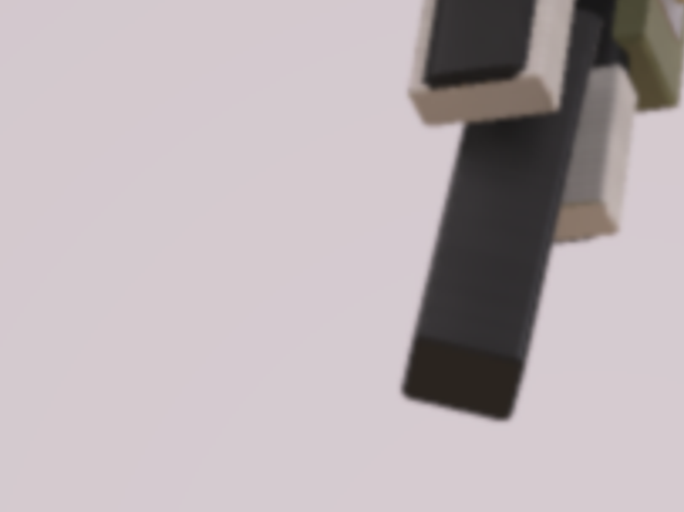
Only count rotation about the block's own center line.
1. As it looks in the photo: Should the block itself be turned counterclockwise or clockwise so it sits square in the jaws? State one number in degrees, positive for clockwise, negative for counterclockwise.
-28
